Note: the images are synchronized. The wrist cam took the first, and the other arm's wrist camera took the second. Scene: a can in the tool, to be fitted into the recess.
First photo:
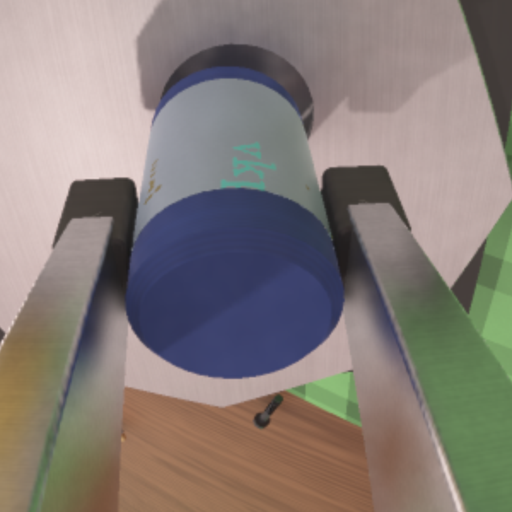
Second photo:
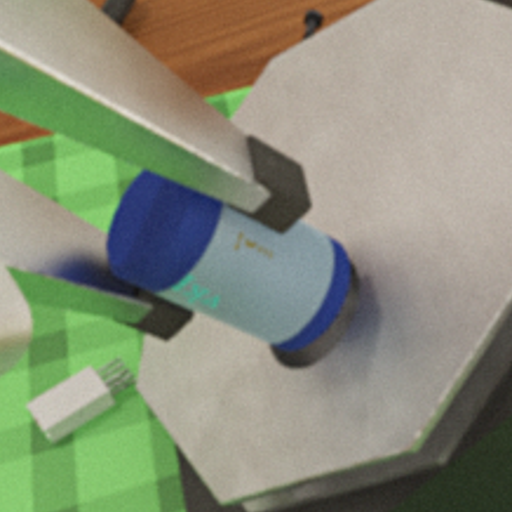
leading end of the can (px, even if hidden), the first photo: (226, 129)
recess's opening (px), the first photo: (236, 116)
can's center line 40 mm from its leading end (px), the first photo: (233, 280)
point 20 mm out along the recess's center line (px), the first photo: (233, 174)
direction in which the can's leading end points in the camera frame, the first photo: [-0.04, -0.61, 0.79]
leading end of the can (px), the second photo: (313, 296)
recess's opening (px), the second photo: (312, 309)
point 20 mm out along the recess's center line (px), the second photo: (250, 276)
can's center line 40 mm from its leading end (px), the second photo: (173, 226)
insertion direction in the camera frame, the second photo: [0.58, 0.43, 0.69]
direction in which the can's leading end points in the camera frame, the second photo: [0.63, 0.42, 0.65]
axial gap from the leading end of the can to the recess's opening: 1.1 mm
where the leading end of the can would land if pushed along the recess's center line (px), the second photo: (316, 298)
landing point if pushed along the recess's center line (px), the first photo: (227, 127)
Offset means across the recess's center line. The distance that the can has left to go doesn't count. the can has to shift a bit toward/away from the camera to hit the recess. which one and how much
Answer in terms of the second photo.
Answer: toward, 0.8 mm
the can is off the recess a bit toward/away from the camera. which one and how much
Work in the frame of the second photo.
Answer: away, 0.8 mm
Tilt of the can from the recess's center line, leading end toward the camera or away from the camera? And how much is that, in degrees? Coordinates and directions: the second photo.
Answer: toward, 3°
